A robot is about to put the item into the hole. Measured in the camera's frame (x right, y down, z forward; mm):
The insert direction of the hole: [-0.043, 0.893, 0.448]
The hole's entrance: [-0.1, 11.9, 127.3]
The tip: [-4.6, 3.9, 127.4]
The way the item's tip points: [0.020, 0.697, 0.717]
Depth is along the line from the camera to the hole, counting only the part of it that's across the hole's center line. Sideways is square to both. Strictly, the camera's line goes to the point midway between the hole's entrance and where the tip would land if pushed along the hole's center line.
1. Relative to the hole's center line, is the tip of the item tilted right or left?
Right
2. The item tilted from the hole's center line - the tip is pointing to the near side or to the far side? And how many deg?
Far side, 19°
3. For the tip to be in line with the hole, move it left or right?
Right
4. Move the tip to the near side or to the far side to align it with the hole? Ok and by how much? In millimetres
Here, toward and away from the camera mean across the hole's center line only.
Near side, 3.7 mm
